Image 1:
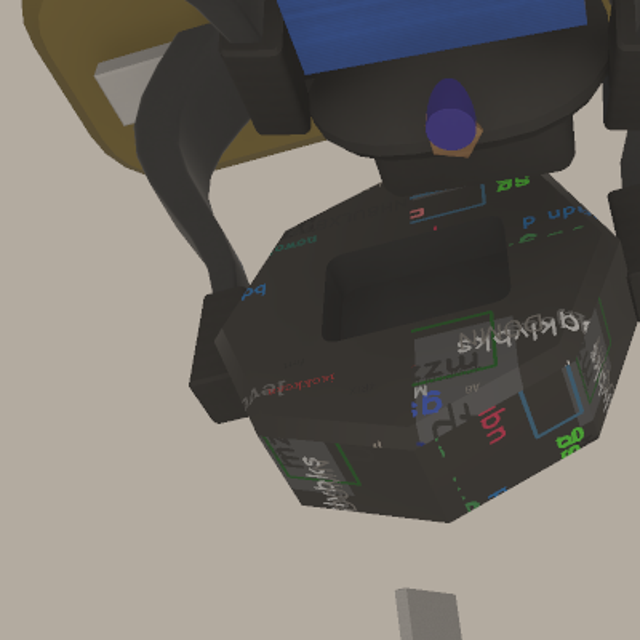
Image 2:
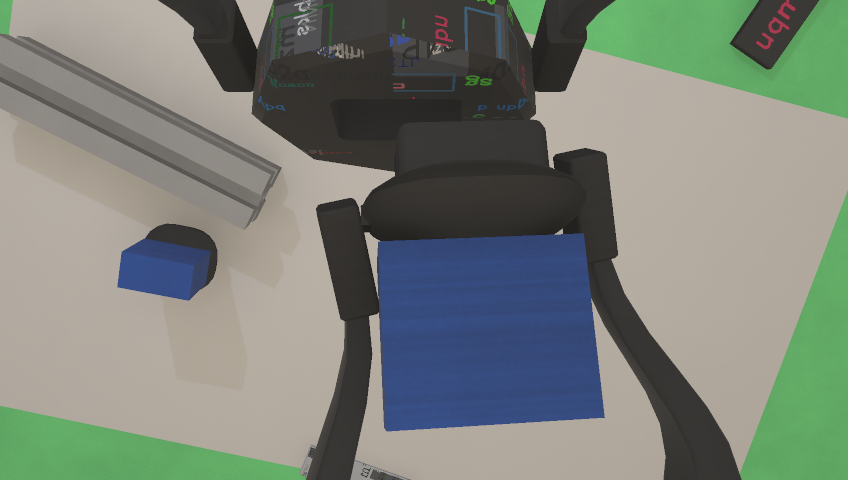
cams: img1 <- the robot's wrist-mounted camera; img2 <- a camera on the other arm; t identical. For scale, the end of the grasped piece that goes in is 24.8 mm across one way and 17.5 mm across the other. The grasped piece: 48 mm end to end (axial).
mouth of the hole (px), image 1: [414, 277]
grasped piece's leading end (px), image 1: [480, 144]
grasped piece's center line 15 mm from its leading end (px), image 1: [454, 44]
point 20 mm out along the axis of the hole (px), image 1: [362, 151]
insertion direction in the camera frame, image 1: [0.26, 0.67, 0.69]
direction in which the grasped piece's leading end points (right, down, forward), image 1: [0.19, 0.64, 0.74]
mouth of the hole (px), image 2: [398, 121]
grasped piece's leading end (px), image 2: [465, 139]
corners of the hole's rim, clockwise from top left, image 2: [328, 99], [465, 99], [460, 140], [339, 140]
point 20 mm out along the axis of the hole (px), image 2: [397, 217]
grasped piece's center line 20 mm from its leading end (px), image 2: [474, 250]
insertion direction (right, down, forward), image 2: [0.00, -0.96, 0.29]
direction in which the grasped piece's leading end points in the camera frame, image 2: [-0.06, -0.97, 0.23]
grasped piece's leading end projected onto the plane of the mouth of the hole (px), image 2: [464, 91]
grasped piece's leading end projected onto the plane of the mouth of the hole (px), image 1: [499, 200]
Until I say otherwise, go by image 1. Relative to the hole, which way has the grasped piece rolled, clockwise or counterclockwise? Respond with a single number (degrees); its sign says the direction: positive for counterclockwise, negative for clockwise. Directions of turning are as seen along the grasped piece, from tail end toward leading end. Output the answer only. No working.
-4
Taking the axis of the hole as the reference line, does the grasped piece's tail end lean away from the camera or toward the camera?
toward
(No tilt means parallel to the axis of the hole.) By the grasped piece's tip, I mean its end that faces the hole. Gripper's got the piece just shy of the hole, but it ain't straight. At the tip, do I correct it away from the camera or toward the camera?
Toward
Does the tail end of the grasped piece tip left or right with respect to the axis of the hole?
right
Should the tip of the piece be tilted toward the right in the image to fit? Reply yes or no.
yes
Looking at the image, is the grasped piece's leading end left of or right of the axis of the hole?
right
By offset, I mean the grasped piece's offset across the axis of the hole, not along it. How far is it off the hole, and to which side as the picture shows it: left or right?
14 mm to the right
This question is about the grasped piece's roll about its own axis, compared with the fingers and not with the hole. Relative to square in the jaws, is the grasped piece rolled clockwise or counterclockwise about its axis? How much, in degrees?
0°
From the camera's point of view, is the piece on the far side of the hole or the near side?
The far side
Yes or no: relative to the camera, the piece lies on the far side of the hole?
Yes
